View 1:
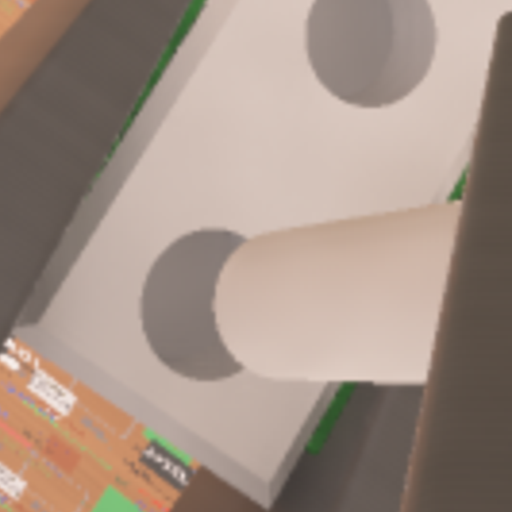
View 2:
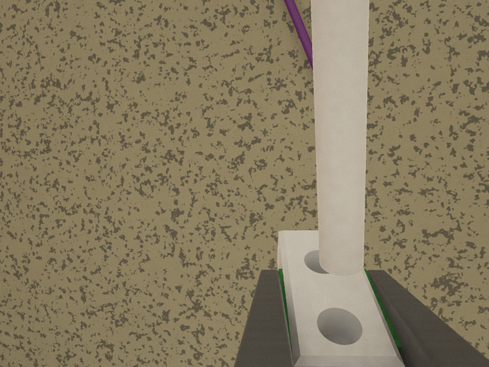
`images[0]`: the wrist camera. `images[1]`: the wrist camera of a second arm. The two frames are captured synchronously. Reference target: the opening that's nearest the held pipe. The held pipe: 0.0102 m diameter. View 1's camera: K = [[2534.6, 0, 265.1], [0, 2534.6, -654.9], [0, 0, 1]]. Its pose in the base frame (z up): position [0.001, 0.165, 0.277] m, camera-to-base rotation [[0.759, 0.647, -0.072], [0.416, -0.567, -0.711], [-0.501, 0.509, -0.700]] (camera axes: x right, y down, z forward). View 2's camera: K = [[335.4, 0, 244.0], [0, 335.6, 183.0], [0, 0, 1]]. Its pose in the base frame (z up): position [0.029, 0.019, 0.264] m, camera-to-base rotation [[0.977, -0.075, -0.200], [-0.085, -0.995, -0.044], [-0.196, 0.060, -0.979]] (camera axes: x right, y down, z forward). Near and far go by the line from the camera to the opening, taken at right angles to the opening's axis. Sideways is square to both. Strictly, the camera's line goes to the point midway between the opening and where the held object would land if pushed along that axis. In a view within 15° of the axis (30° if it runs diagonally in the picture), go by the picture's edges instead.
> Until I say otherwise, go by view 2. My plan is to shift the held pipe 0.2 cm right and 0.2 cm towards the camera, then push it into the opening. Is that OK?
Not yet. Tilt the held pipe's rear end 7 degrees right and 5 degrees towards the camera, pivoting on its tip. Then make that move, and slide it straight in.
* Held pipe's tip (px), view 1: (281, 304)
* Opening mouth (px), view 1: (210, 304)
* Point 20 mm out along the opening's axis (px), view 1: (282, 344)
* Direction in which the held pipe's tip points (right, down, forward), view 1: [-0.27, 0.36, 0.90]
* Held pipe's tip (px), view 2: (341, 262)
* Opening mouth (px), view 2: (339, 325)
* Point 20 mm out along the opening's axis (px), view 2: (349, 266)
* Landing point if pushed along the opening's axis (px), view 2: (332, 318)
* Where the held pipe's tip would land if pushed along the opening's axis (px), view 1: (213, 269)
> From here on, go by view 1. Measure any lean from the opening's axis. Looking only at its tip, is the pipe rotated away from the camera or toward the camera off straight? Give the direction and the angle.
Away from the camera, 5°
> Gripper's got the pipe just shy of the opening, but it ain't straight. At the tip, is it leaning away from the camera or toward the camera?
Away
